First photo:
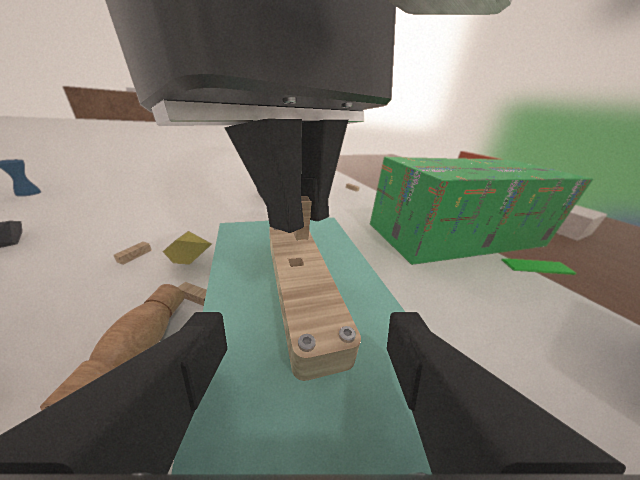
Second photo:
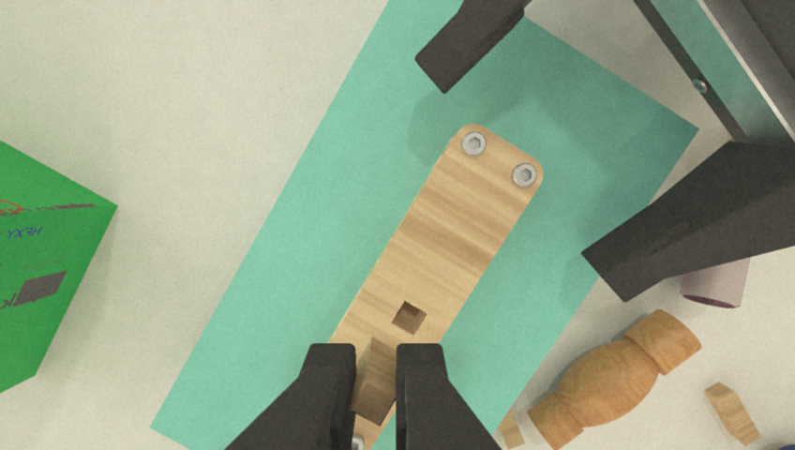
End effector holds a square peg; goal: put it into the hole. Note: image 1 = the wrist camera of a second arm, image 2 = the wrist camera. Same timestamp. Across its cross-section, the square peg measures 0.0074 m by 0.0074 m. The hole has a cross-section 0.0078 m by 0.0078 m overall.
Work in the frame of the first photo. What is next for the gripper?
Tilt the square peg's back end 3° to the far side, pivoting on its tip. Move the square peg 2.2 mm left and 10.2 mm to the near side. Then push it straight in.
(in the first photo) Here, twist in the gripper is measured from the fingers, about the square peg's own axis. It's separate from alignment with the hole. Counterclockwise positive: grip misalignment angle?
-30°
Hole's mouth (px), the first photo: [296, 261]
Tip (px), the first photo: [300, 236]
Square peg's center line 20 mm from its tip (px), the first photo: [302, 205]
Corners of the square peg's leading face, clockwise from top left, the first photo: [294, 234], [304, 233], [307, 239], [296, 240]
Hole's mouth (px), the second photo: [409, 318]
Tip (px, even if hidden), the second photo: [377, 354]
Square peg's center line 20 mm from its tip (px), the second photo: [374, 393]
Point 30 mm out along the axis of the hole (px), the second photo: [412, 369]
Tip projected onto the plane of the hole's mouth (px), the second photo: [379, 337]
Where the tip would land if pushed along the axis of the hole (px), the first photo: [300, 251]
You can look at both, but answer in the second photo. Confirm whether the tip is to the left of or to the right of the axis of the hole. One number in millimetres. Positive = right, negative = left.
-8.3
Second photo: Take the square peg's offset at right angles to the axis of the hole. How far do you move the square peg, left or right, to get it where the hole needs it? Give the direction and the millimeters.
8.3 mm right
